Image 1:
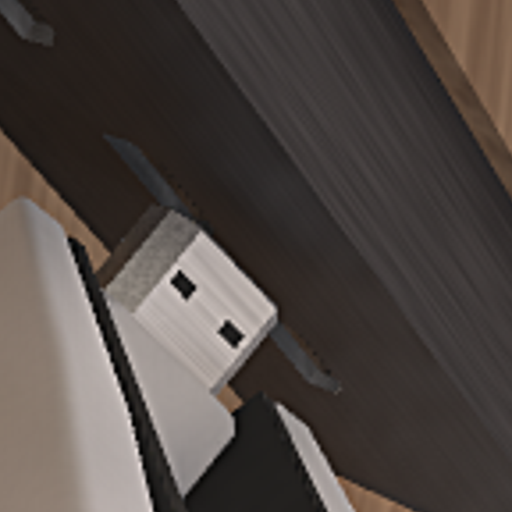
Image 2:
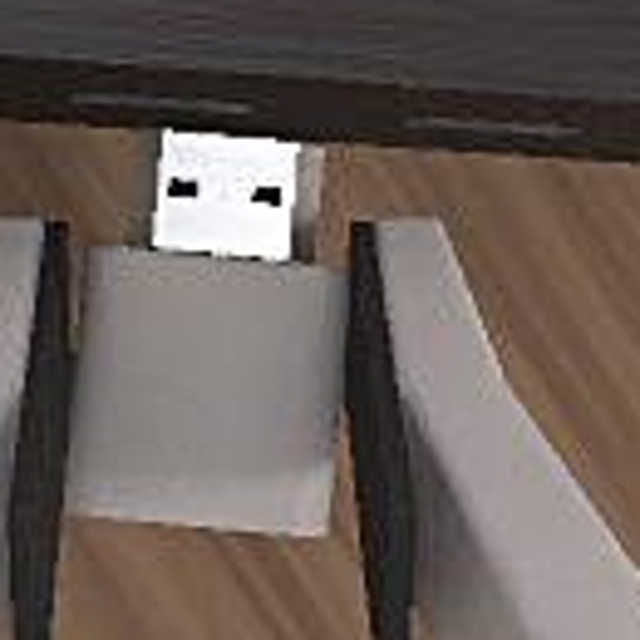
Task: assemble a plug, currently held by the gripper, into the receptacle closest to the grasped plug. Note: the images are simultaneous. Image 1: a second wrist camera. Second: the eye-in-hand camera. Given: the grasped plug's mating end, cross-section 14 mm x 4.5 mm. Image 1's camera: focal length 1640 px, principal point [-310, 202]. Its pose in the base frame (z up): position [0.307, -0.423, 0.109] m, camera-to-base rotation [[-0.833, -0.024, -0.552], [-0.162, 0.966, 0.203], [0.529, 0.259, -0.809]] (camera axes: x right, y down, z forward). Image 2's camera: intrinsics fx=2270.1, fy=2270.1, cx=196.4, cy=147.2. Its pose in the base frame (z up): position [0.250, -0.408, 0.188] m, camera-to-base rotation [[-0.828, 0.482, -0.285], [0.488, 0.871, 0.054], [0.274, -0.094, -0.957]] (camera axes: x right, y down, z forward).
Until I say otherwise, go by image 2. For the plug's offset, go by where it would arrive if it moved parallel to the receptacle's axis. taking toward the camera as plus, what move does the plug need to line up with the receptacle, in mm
-5.1 mm
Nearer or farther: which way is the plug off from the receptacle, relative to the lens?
Nearer
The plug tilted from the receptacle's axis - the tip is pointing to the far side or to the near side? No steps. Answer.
near side
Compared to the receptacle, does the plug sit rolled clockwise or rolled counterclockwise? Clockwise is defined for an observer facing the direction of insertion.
counterclockwise
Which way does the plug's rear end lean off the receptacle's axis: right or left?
left
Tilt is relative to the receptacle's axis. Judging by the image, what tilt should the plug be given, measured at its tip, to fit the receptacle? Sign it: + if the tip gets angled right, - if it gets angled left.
-3.4°
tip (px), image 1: [224, 262]
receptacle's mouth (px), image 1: [165, 190]
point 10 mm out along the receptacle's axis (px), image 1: [97, 289]
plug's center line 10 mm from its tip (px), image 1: [144, 359]
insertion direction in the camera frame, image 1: [0.59, -0.80, 0.13]
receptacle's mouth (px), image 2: [167, 103]
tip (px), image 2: [230, 135]
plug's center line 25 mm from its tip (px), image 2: [198, 472]
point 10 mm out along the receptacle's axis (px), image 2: [162, 233]
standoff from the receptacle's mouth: 2.9 mm
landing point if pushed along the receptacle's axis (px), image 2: [232, 96]
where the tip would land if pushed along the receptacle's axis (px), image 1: [244, 233]
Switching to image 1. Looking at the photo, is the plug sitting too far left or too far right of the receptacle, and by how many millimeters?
Too far right, 6.9 mm
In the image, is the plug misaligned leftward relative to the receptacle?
No
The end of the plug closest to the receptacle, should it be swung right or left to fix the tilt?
It should be swung left.
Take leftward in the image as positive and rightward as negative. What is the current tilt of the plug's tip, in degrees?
-5.0°
